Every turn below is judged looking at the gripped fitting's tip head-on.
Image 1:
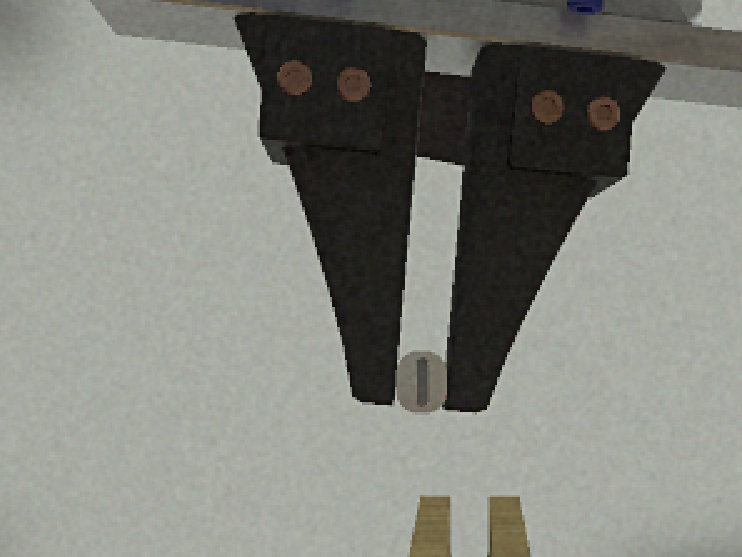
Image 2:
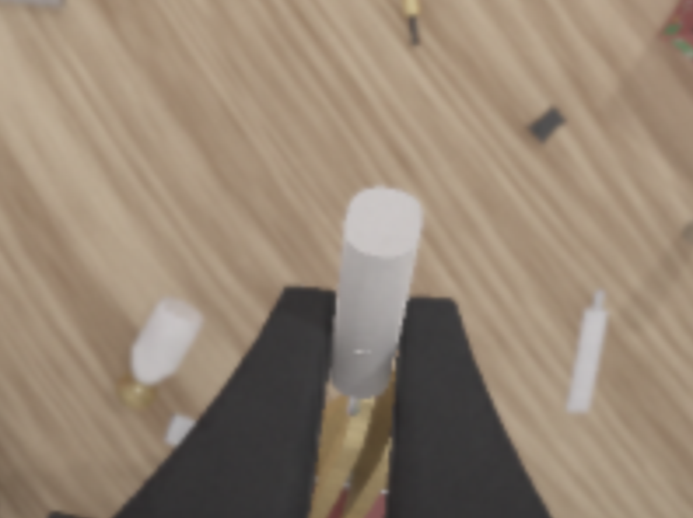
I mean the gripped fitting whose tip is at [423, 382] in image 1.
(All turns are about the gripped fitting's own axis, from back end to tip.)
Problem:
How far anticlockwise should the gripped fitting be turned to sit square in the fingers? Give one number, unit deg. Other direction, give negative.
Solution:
-5
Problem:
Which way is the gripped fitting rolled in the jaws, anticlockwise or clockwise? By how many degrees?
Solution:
5 deg anticlockwise
